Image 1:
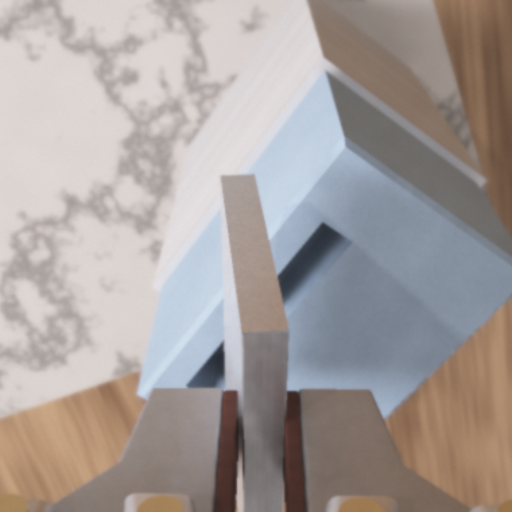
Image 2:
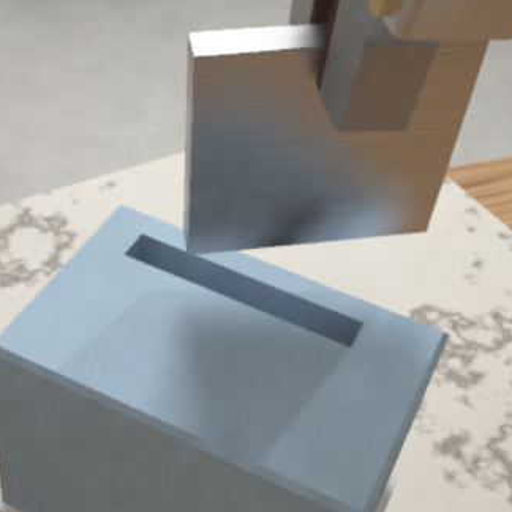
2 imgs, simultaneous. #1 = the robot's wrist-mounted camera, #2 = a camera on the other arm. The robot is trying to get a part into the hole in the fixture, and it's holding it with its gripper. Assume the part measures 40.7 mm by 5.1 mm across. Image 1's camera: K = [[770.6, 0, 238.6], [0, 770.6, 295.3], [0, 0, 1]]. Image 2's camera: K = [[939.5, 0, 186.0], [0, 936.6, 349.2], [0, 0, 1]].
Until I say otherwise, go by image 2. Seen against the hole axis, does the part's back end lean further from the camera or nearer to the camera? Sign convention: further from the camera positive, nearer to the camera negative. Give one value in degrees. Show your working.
If it were straight, the part would be seen about 51° from end-on
It's seen about 44° from end-on
Its back end leans 51 - 44 = 7° nearer to the camera, so its leading end points further from the camera
Final answer: -7

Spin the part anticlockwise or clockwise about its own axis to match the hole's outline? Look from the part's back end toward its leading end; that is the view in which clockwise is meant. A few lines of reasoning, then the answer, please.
Across its leading end, its midline runs from [185, 244] to [421, 221]
Matched to the hole, that would run from [197, 192] to [420, 276]
So it's rolled about 36° anticlockwise
Final answer: clockwise

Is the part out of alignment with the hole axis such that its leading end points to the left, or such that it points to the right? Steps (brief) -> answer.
Leading end at [305, 233]
20 mm back along its center line: [321, 142]
If it were straight, that would be at [328, 133]
The difference has a component of 5.1 px to the left
At about 6.63 px/mm, that's 5.1 / 6.63 = 0.8 mm
Its back end leans asin(0.8 / 20) = 2° that way, so its leading end points to the right
Final answer: right

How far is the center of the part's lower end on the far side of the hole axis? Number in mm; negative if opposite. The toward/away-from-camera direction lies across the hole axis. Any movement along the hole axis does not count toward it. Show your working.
Image 2: leading end at [305, 233], hole at [241, 288]
Image 1: leading end at [238, 287], hole at [264, 318]
Let g be the gap along the axis, d the offset away from image 2's camera, and s the offset to the right in image 2
s ≈ 8.7 mm
In image 2 it looks 10.9 mm out along the axis: 0.73 g + 0.68 d - 0.03 s = 10.9
In image 1 it looks -4.2 mm across the axis (right is positive): -0.94 d + 0.35 s = -4.2
Solving: g = 8.1 mm, d = 7.7 mm
Final answer: 7.7

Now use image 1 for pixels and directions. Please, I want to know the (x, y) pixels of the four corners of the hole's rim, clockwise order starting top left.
[322, 221], [353, 242], [213, 402], [185, 386]

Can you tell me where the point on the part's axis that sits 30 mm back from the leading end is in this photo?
[256, 413]

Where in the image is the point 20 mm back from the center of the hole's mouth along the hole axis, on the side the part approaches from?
[264, 385]

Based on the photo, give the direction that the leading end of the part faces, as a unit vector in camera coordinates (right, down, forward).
[-0.08, -0.56, 0.82]

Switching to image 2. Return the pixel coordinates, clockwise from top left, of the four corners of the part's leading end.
[183, 233], [417, 211], [426, 232], [187, 256]

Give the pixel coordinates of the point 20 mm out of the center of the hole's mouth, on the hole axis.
[257, 194]

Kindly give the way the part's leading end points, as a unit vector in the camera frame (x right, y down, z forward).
[-0.02, 0.58, 0.81]

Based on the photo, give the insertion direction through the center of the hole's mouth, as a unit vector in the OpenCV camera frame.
[-0.08, 0.67, 0.74]

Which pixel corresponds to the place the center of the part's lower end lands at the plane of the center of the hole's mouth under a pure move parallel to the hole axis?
[297, 268]

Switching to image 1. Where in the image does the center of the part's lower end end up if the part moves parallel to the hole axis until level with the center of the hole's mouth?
[239, 265]
